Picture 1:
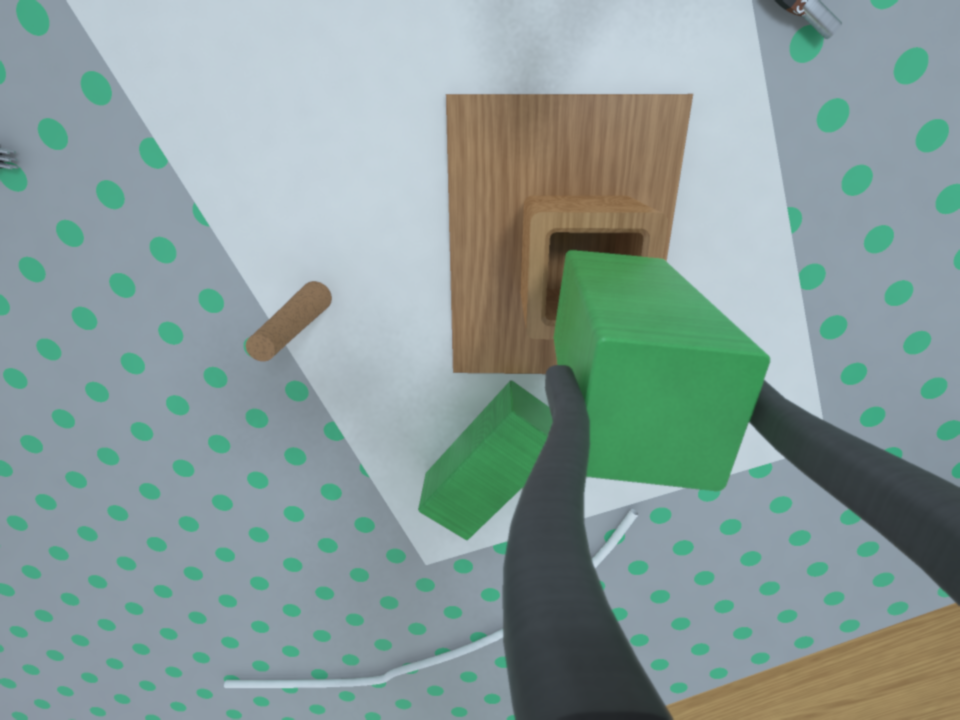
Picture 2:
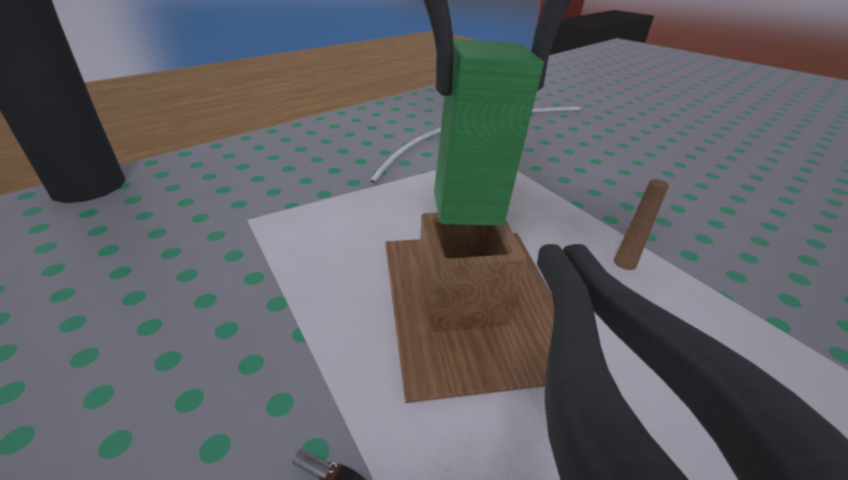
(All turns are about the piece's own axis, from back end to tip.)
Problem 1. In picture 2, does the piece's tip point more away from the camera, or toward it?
Away
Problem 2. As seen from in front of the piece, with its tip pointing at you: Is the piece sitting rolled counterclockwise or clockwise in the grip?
Counterclockwise
